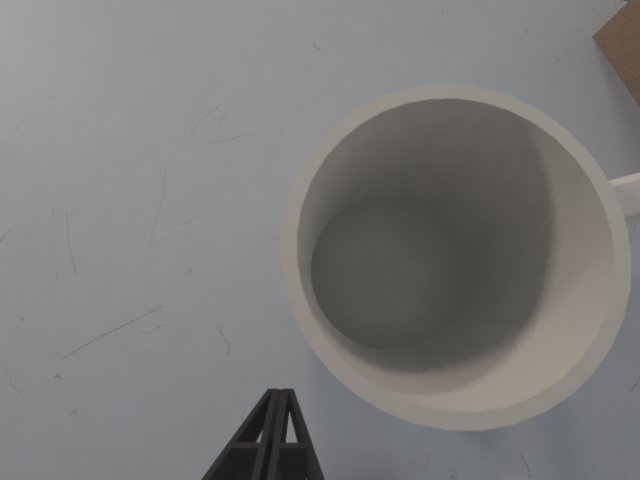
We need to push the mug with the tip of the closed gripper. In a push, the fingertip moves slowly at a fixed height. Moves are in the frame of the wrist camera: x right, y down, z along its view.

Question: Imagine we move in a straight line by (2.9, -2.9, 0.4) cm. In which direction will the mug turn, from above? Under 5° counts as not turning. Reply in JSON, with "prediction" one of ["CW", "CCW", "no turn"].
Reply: {"prediction": "no turn"}
